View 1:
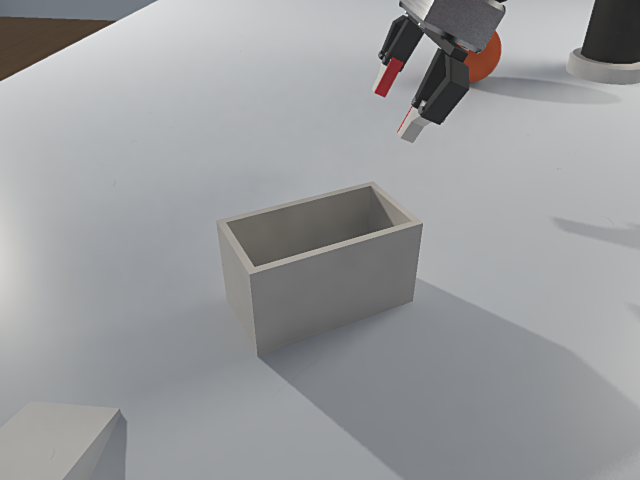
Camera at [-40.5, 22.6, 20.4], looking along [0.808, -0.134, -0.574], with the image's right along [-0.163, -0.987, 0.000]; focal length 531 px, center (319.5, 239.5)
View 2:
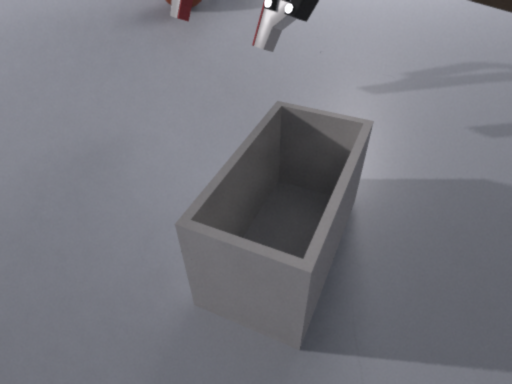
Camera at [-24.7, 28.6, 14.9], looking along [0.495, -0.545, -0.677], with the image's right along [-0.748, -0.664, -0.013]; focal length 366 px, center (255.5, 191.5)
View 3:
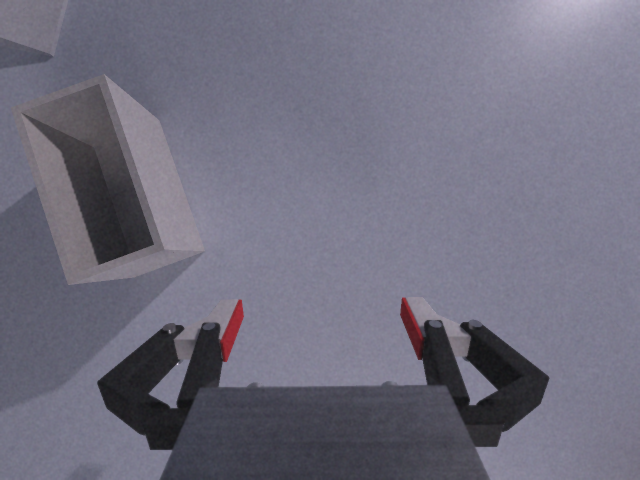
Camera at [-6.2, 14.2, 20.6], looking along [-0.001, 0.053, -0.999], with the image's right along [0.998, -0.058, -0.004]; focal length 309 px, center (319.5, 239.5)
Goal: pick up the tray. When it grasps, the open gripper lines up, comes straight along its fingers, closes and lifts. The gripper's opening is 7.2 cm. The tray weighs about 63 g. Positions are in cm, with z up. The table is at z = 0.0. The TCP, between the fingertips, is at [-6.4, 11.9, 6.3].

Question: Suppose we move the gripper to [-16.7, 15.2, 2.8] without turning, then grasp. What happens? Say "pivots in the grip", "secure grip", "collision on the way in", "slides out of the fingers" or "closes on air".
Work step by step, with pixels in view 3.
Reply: Open fingertips: [76, 250] and [201, 248]
Their height above the table: 2.8 cm
Way in: clear.
The fingers overlap it by 3.0 cm from their tips.
Width at the pads: 5.4 cm
Once gripped, the pads press on it about 10° from head-on.
Weight: about 63 g
Center of mass: [125, 190]
The pads can hold that.
Answer: secure grip

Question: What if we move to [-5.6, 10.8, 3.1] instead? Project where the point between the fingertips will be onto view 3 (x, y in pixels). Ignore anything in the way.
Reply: [335, 316]

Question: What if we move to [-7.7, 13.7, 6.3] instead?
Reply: [291, 268]

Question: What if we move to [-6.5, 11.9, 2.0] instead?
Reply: [318, 295]
